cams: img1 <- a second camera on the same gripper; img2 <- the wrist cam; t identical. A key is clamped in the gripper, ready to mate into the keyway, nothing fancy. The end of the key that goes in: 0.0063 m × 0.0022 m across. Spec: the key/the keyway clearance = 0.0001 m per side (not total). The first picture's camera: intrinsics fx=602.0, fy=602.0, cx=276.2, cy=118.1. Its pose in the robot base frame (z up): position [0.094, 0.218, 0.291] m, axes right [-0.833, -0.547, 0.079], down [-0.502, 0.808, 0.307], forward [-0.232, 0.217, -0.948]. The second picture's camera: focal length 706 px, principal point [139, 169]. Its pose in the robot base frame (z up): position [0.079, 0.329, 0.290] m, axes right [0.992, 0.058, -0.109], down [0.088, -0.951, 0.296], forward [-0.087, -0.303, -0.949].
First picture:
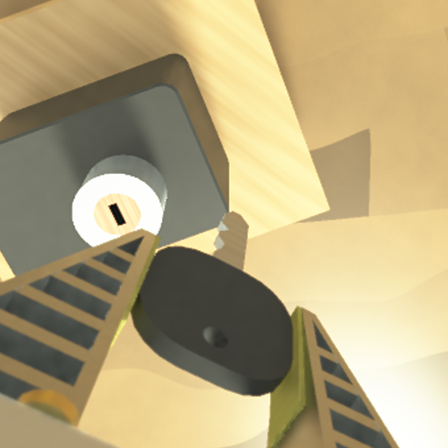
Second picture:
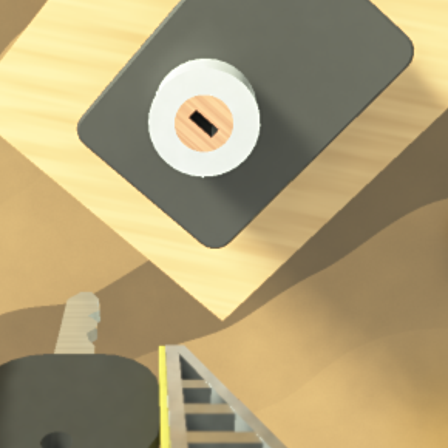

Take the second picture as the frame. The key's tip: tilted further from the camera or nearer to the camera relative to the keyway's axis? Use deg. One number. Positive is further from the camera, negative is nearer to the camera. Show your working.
Tip at [86, 297]
30 mm back along its center line: [68, 392]
If it were straight, that would be at [48, 395]
The difference has a component of 7.6 px nearer to the camera
At about 5.92 px/mm, that's 7.6 / 5.92 = 1.3 mm
Its tail end leans asin(1.3 / 30) = 2° that way, so its tip points further from the camera
So: 2
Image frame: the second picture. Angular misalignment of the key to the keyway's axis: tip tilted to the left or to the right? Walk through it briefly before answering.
Tip at [86, 297]
30 mm back along its center line: [68, 392]
If it were straight, that would be at [48, 395]
The difference has a component of 18.4 px to the right
At about 7.0 px/mm, that's 18.4 / 7.0 = 2.6 mm
Its tail end leans asin(2.6 / 30) = 5° that way, so its tip points to the left
So: Left
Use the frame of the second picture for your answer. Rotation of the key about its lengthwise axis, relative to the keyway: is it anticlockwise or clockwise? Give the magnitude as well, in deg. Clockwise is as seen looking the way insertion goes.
Anticlockwise, 41°
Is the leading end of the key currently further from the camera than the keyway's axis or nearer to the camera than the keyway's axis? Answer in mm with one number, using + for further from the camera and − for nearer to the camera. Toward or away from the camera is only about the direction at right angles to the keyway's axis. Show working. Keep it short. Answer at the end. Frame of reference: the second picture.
The second picture: tip at [86, 297], keyway at [203, 123]
The first picture: tip at [234, 216], keyway at [117, 214]
Let g be the gap along the axis, d the offset away from the second picture's camera, and s the offset to the right in the second picture
s ≈ -12.9 mm
In the second picture it looks 33.5 mm out along the axis: 0.23 g + 0.96 d + 0.18 s = 33.5
In the first picture it looks -7.1 mm out along the axis: 0.48 g - 0.82 d - 0.32 s = -7.1
Solving: g = 28.6 mm, d = 30.5 mm
So: 30.5
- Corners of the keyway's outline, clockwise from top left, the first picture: [107, 205], [116, 202], [126, 223], [118, 226]
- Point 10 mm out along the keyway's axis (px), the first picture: [110, 233]
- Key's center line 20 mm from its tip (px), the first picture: [225, 264]
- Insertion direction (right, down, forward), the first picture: [-0.08, -0.31, 0.95]
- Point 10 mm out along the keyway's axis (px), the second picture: [202, 135]
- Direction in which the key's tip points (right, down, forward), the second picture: [0.01, -0.28, 0.96]
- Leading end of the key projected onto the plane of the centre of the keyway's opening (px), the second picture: [109, 237]
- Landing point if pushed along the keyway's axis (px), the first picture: [233, 165]
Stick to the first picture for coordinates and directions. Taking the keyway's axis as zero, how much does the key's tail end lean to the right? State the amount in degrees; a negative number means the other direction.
-6
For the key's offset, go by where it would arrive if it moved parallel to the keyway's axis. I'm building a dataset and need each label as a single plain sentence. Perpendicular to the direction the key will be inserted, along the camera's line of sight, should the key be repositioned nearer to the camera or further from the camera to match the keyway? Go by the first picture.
It should be repositioned further from the camera.
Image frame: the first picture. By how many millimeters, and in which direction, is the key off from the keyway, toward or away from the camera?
19.3 mm toward the camera
